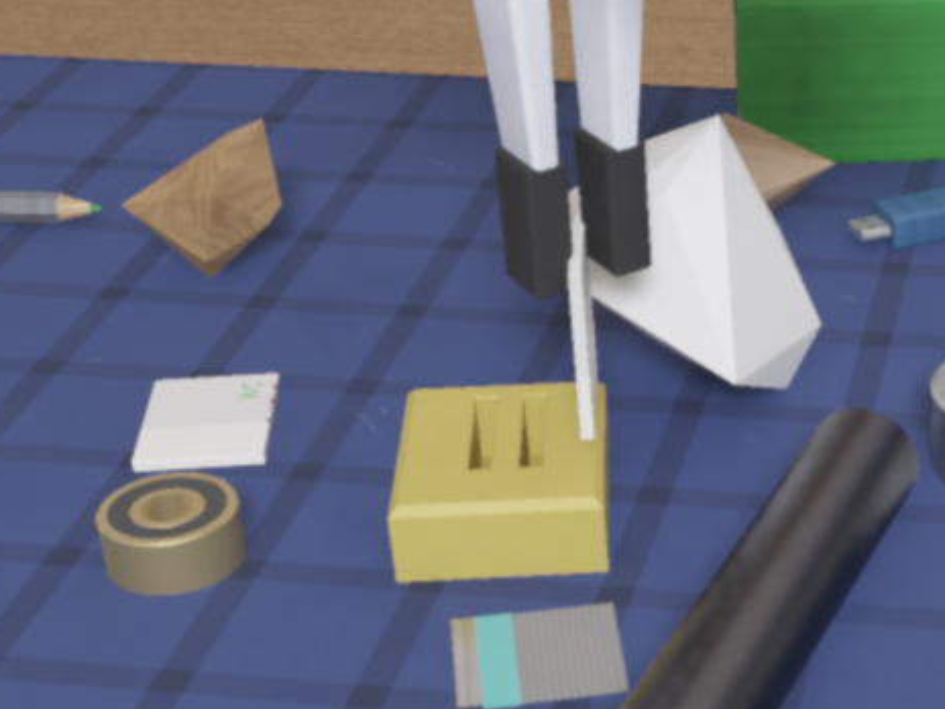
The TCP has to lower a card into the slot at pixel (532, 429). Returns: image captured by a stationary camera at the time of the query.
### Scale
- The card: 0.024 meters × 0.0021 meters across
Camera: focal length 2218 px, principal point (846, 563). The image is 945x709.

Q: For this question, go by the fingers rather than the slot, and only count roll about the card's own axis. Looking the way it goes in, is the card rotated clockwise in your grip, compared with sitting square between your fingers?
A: Yes
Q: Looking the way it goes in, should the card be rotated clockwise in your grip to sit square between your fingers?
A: No
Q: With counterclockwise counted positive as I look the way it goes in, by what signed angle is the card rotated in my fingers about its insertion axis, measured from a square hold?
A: -30°
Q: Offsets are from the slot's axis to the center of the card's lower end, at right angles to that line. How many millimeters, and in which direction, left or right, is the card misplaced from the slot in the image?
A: 11 mm, right
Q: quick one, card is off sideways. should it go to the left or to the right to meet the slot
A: to the left
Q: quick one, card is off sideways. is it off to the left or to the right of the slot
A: to the right
